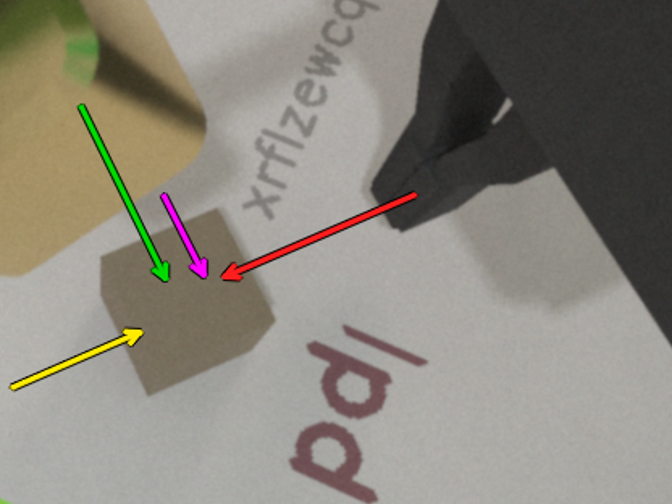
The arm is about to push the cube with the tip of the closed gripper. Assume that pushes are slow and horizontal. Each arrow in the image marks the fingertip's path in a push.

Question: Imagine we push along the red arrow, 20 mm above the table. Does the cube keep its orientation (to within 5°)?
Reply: Yes
